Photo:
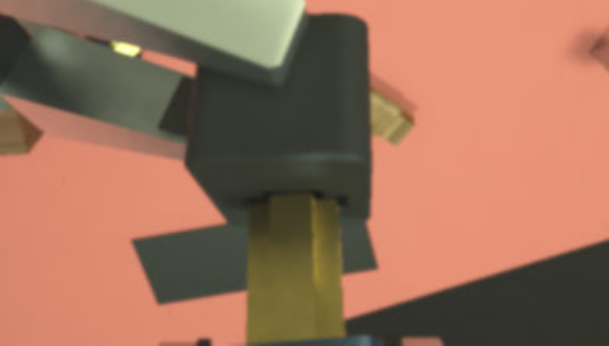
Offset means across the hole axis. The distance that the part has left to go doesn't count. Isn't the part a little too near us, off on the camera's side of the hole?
Yes
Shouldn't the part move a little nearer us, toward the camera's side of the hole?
No
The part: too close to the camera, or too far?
Too close
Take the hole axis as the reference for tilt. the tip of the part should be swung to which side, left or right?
right
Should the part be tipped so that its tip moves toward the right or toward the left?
Its tip should move toward the right.
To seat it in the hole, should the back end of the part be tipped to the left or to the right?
left
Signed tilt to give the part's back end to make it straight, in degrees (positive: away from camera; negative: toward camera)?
+5.1°
